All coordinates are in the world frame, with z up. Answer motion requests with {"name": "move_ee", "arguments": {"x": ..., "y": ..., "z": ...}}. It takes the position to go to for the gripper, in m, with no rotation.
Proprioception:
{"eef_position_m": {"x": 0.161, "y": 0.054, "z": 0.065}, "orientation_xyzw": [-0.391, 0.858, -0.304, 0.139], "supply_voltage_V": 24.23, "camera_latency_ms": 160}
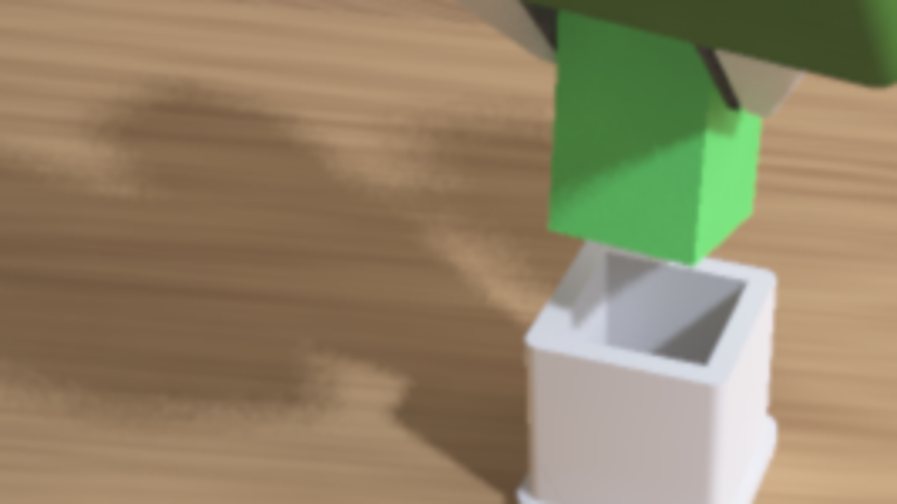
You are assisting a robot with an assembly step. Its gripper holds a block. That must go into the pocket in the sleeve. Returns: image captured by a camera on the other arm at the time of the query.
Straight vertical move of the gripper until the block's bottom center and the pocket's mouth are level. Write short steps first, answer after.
Now at {"x": 0.161, "y": 0.054, "z": 0.065}
Move by {"x": 0.000, "y": 0.000, "z": -0.018}
x: 0.161 + 0.000 = 0.161
y: 0.054 + 0.000 = 0.054
z: 0.065 - 0.018 = 0.047
So: {"name": "move_ee", "arguments": {"x": 0.161, "y": 0.054, "z": 0.047}}
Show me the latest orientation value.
[-0.391, 0.858, -0.304, 0.139]
